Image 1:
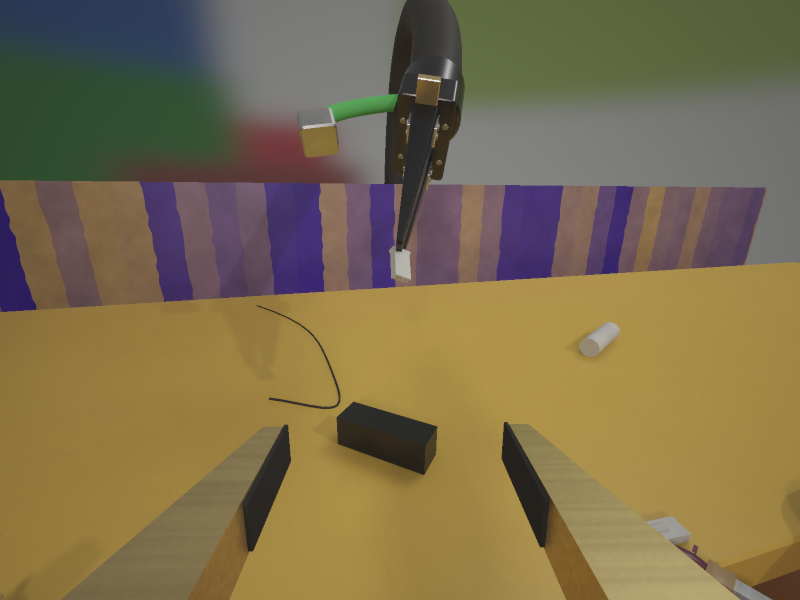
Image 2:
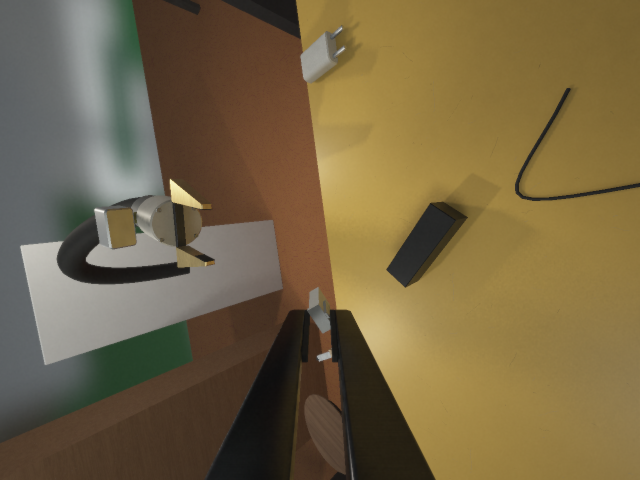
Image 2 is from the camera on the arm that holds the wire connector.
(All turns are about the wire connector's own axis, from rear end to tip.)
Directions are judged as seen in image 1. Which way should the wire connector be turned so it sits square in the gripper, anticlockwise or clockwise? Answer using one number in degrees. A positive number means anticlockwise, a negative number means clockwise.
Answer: 31

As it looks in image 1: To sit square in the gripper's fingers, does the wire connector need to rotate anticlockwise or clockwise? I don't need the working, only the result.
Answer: anticlockwise

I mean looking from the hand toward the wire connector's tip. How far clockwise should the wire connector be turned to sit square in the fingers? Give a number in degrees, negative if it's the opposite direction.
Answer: 31
